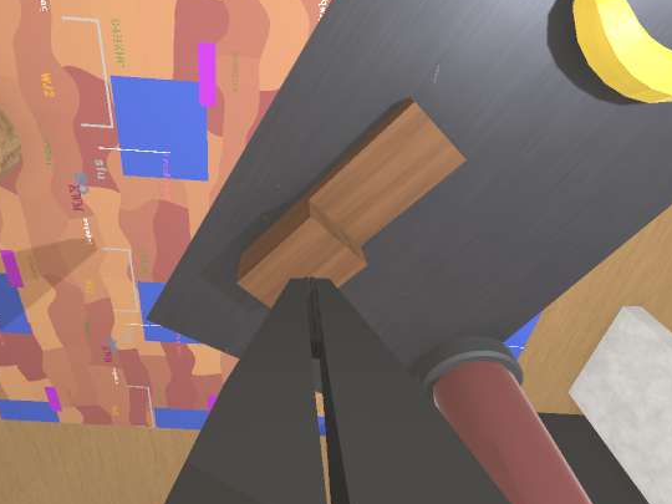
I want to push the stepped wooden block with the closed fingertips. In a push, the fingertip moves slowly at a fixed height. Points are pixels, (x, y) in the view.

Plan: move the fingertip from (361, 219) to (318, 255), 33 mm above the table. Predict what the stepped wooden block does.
It slides along with almost no turn.
